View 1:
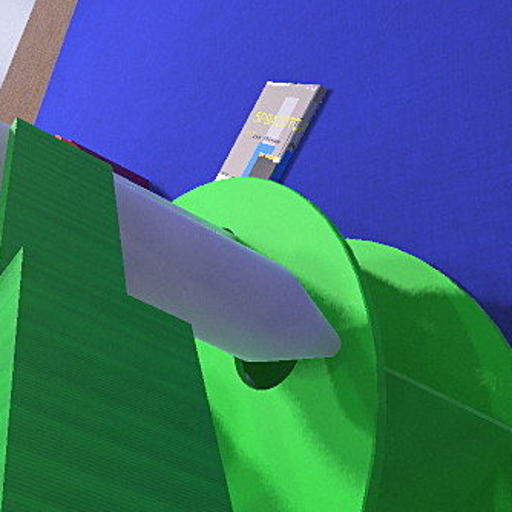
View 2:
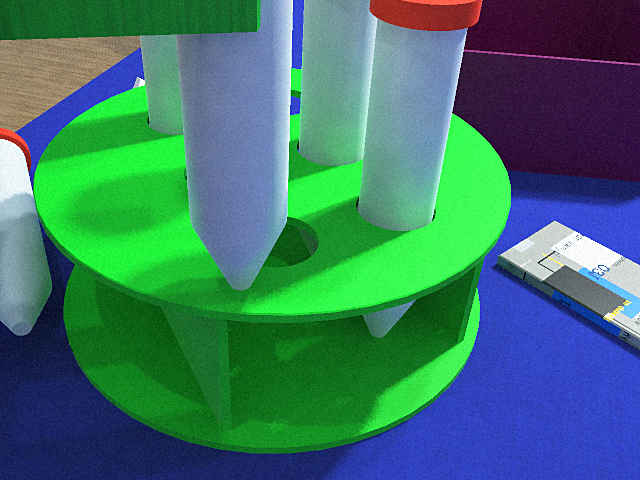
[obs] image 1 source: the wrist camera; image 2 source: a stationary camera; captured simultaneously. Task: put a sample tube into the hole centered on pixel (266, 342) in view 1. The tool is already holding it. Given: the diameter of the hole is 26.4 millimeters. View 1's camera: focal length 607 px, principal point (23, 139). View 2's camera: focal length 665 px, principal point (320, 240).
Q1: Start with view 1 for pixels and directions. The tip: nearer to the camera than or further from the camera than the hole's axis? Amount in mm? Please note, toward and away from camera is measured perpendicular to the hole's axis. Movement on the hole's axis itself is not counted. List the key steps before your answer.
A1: View 1: tip at (330, 344), hole at (266, 342)
View 2: tip at (240, 283), hole at (275, 239)
Let g be the gap along the axis, d the offset away from view 1's camera, and s the offset downward in view 1
s ≈ -6.8 mm
In view 1 it looks -13.6 mm out along the axis: 0.77 g + 0.63 d + 0.01 s = -13.6
In view 2 it looks -9.4 mm across the axis (right is positive): 0.67 d - 0.74 s = -9.4
Solving: g = 0.0 mm, d = -21.5 mm
Final answer: 21.5 mm nearer
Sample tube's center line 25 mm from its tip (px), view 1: (251, 306)
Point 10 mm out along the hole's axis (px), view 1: (238, 329)
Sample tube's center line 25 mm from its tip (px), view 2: (238, 207)
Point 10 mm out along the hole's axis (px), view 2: (275, 212)
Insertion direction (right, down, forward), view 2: [-0.05, 0.80, 0.59]
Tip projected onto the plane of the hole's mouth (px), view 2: (240, 283)
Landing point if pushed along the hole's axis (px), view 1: (331, 345)
